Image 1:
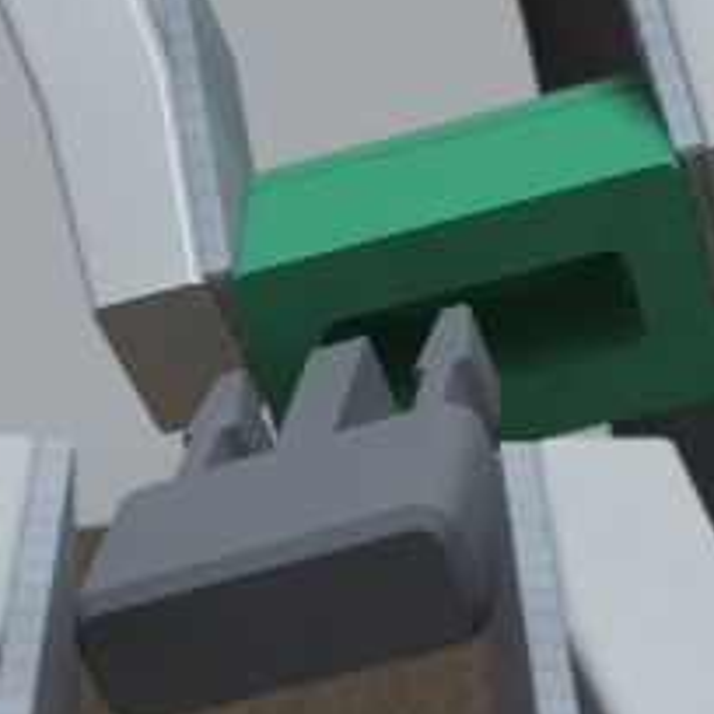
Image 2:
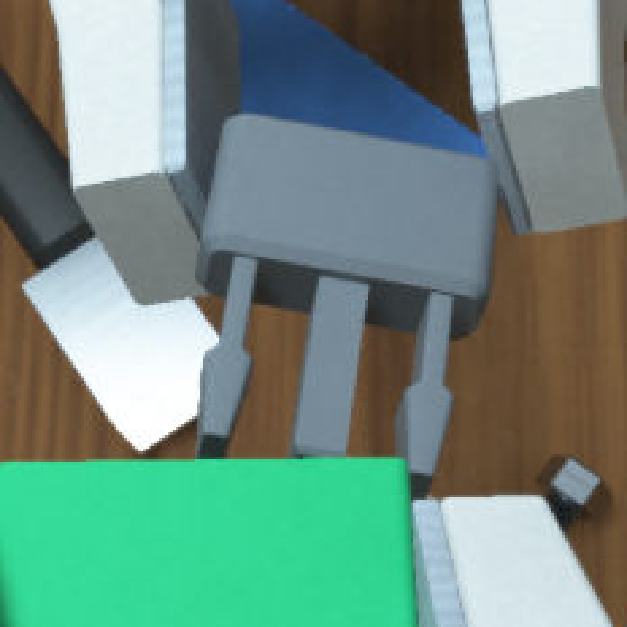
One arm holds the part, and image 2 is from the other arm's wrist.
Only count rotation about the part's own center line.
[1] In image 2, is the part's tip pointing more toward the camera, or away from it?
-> Toward
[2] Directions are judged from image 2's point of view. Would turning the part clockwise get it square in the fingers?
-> No
